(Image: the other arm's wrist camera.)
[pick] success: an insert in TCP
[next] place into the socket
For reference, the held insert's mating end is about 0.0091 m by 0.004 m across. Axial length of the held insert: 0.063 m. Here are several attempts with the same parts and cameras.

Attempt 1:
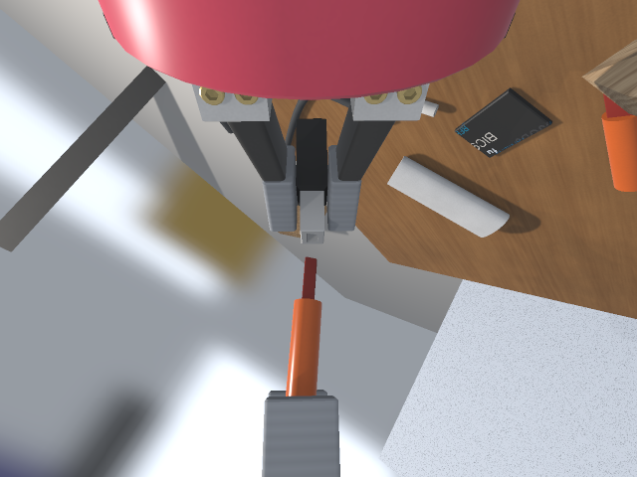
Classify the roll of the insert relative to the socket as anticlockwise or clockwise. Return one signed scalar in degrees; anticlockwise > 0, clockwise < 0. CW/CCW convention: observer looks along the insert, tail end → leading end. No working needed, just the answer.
1
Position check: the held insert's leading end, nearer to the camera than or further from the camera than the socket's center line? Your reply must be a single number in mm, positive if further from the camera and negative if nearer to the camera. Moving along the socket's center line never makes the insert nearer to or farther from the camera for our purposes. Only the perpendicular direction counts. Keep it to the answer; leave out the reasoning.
-1.4
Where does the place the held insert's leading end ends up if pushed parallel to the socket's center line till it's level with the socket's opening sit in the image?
[311, 236]
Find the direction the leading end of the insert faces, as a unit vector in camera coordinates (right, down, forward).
[0.07, -0.94, 0.34]

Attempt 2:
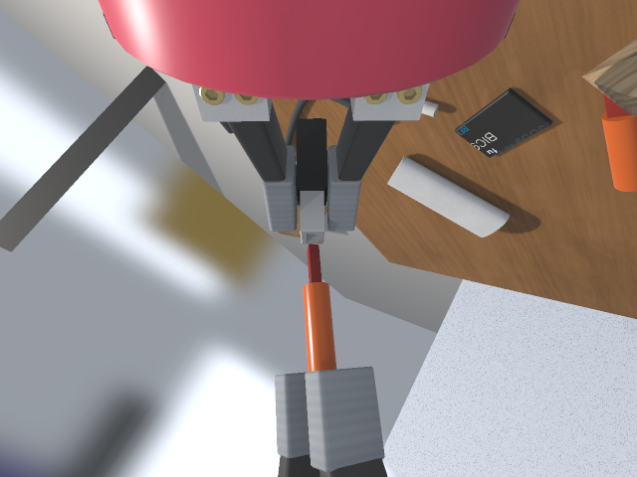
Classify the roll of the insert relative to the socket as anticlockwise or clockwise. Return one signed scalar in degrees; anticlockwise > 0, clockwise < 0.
-5
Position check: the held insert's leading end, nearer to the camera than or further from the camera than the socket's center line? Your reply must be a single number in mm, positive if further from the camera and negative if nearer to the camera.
3.7
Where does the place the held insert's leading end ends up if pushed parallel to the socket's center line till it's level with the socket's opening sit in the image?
[312, 241]
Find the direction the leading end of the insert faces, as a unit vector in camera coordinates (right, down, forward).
[-0.08, -0.94, 0.33]

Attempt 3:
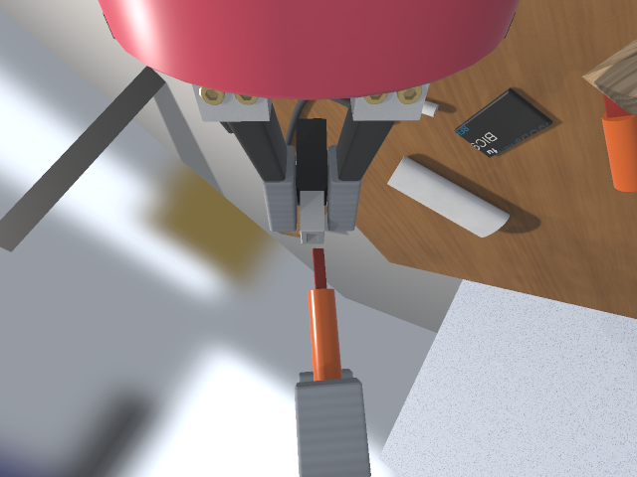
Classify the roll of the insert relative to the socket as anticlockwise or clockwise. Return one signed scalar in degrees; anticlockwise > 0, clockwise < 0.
0
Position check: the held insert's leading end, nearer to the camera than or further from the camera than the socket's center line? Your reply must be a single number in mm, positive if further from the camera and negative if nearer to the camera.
1.1
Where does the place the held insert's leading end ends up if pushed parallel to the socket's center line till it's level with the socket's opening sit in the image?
[317, 239]
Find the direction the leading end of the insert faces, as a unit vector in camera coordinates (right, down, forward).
[-0.07, -0.97, 0.24]

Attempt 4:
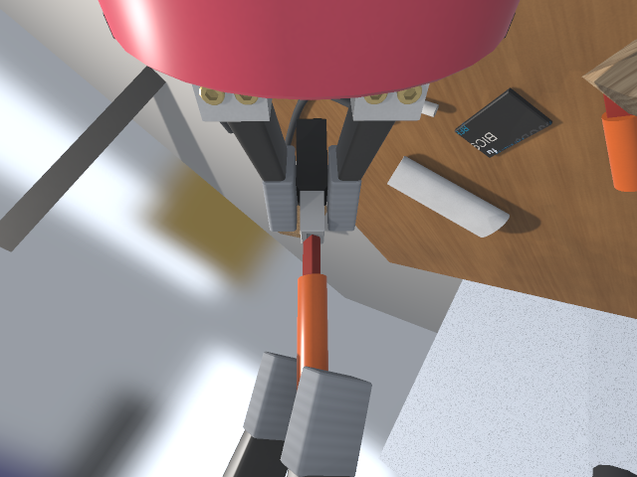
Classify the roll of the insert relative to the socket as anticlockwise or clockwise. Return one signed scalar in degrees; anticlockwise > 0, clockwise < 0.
-23
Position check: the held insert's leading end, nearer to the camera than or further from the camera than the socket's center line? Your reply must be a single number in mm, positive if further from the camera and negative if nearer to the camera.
0.0
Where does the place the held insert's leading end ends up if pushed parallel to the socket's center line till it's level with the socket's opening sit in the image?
[312, 238]
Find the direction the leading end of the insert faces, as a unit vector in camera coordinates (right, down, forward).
[-0.01, -0.94, 0.33]

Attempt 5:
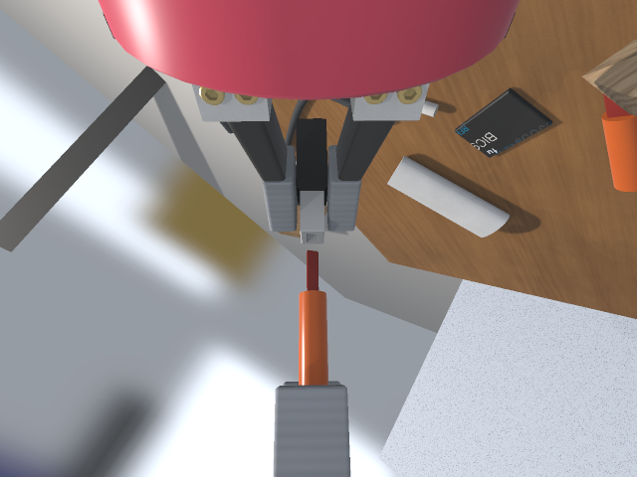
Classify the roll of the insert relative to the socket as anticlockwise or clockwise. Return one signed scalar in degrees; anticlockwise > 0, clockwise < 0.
0
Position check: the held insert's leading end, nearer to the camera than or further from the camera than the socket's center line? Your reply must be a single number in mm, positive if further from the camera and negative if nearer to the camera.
0.0
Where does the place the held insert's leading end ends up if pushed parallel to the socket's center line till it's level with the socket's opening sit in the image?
[312, 238]
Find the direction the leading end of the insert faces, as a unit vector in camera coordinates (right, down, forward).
[-0.01, -0.94, 0.34]

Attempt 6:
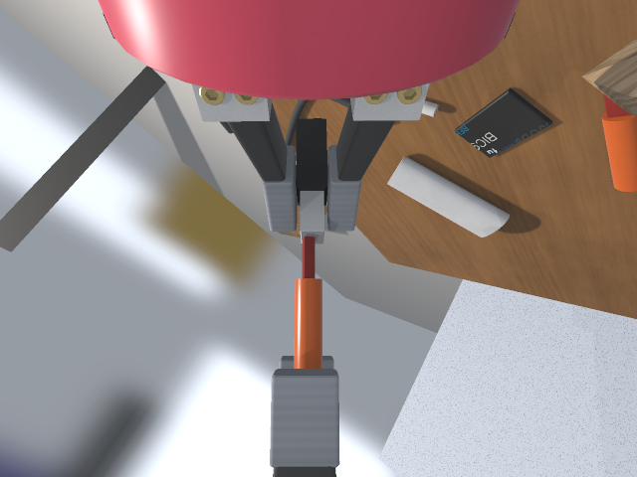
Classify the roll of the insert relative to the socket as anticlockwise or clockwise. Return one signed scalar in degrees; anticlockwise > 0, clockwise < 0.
-6
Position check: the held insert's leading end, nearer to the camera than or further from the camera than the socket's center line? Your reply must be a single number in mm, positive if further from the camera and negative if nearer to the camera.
-2.5
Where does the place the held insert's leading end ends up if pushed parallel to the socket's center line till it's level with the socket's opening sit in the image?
[308, 235]
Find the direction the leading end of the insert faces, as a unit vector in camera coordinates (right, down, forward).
[0.00, -0.99, 0.16]

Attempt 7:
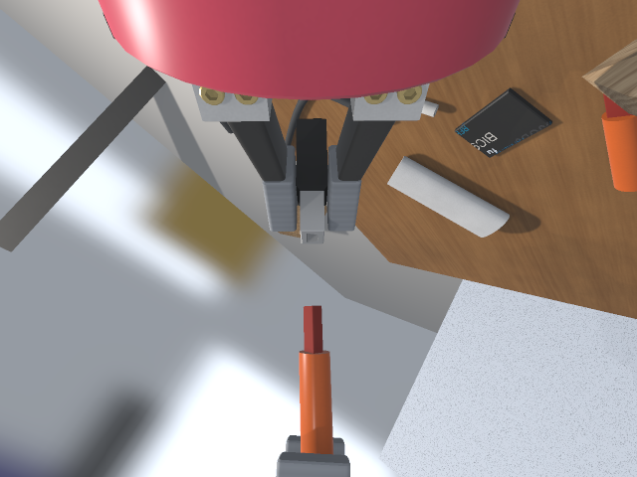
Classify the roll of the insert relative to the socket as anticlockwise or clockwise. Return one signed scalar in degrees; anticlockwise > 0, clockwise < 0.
-20
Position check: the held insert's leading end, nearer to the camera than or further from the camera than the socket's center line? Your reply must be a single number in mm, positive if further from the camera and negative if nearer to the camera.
-2.2
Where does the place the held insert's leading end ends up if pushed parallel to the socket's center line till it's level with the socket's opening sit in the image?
[312, 235]
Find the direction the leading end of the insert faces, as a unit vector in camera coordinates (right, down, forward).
[-0.03, -0.98, 0.21]
